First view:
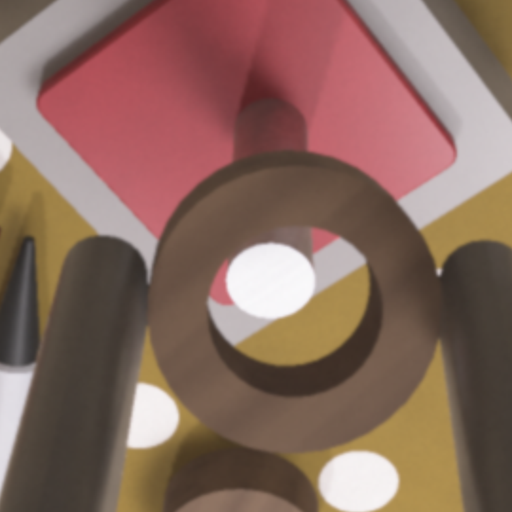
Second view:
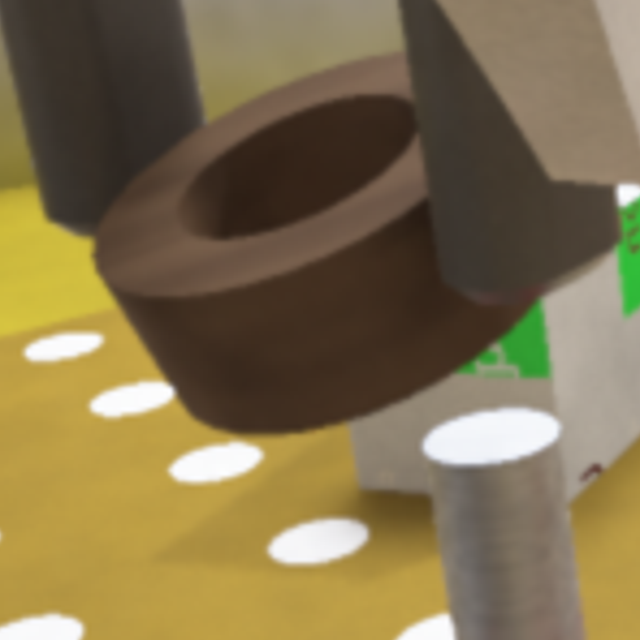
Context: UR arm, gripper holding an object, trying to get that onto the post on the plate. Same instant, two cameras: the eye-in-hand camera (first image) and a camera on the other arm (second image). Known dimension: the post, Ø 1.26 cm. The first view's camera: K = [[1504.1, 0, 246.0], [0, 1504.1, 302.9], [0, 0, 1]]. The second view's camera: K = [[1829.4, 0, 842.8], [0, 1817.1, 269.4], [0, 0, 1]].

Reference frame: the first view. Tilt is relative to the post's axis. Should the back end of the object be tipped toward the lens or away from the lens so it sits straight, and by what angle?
Away from the lens, 20.1°

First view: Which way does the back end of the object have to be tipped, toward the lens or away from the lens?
Away from the lens

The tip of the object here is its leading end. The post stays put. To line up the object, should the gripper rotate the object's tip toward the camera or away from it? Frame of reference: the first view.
Rotate the tip 20.1° toward the camera.

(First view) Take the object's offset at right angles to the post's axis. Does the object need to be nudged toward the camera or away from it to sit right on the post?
Away from it

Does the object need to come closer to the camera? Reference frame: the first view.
No.

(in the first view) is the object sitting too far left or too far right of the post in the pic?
too far right

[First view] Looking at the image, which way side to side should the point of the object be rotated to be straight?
Right

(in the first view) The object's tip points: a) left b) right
a

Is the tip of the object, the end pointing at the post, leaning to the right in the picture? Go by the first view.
No
